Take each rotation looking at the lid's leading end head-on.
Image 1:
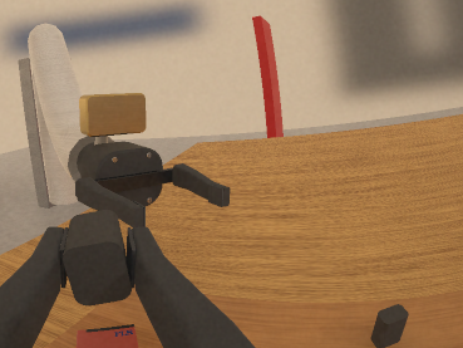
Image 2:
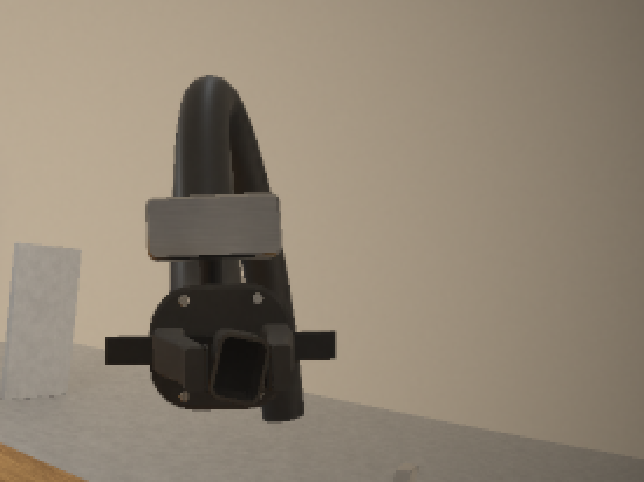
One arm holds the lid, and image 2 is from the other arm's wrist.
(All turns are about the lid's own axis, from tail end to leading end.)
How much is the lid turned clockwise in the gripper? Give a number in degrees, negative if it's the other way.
12
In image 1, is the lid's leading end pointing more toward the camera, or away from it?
away
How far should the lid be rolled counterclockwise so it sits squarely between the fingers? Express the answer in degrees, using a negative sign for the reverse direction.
12
